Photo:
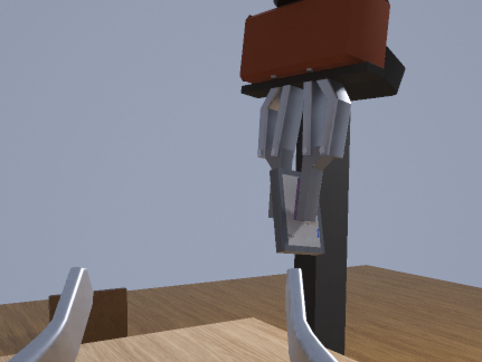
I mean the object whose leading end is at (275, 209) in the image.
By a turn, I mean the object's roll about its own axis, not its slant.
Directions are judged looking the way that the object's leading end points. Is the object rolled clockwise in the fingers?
yes
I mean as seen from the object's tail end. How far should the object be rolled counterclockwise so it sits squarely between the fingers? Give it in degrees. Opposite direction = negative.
16
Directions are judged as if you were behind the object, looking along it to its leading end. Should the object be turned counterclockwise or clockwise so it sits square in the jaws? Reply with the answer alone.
counterclockwise
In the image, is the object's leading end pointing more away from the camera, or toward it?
toward
